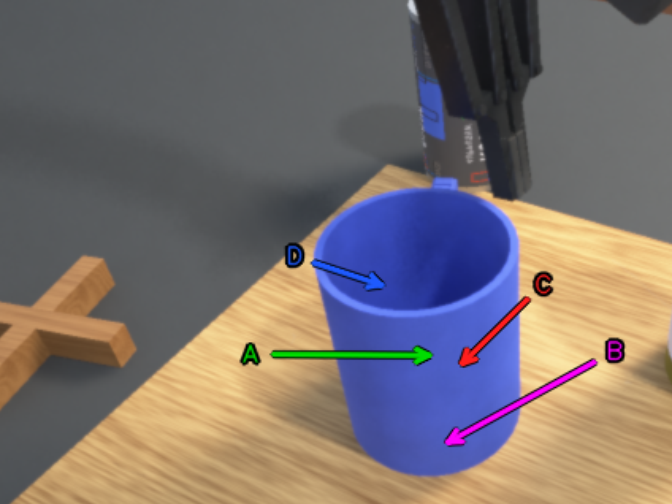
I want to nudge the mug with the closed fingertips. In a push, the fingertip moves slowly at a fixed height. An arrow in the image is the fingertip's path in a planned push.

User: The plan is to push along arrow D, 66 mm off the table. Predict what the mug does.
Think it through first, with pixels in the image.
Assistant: The push goes from (314, 263) to (381, 284).
In the image, it goes mostly right.
The center of mass is at (430, 335). Projected to the push's height, it's at (427, 302).
The push's line passes through the center of mass.
Pushing right, through the center of mass, slides it with almost no turn.
Answer: It slides along with almost no turn.
